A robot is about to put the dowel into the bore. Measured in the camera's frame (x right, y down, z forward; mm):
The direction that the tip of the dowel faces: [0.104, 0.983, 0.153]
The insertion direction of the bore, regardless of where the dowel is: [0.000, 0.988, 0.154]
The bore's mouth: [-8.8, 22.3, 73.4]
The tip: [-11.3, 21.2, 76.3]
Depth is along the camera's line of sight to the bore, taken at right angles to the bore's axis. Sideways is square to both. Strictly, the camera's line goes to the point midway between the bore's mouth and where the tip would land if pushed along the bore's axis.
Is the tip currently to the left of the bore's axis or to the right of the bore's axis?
Left
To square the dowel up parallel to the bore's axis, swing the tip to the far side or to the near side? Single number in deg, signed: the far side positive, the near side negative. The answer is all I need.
1
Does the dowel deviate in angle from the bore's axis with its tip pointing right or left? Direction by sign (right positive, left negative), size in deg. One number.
6
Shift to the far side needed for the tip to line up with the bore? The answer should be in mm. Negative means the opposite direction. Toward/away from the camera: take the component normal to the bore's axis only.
-3.4
